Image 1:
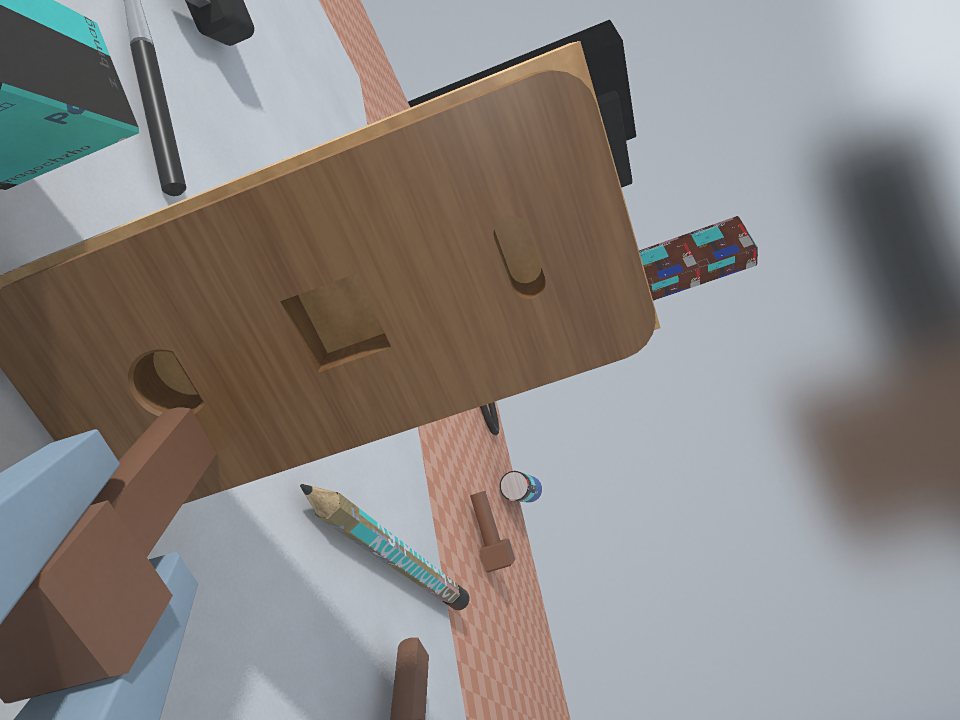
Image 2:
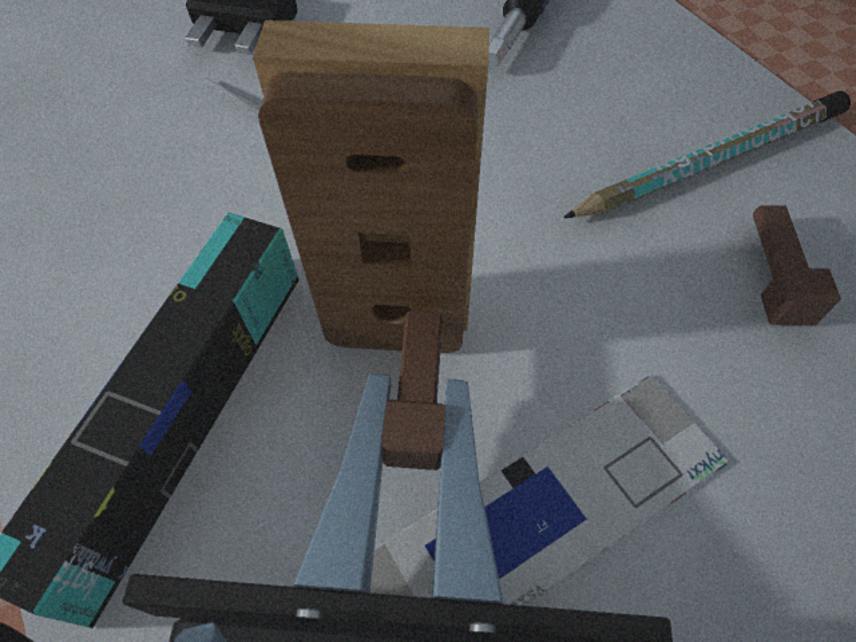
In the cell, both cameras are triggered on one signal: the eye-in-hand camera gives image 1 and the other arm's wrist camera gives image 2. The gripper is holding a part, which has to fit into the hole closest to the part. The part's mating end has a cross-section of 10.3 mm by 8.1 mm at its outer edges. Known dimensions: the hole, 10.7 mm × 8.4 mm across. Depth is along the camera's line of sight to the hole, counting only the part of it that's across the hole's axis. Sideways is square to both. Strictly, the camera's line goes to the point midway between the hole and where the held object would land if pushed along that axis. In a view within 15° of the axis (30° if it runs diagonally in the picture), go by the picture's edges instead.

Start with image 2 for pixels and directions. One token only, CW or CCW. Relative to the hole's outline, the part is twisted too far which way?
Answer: CW
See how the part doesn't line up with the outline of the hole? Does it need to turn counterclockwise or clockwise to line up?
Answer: counterclockwise
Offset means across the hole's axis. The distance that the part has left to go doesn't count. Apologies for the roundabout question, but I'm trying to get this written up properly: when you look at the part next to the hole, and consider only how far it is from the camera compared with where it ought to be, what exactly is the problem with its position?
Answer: It's too far from the camera
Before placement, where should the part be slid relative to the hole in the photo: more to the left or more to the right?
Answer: It should be slid more to the left.
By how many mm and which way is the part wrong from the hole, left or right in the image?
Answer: 9 mm right
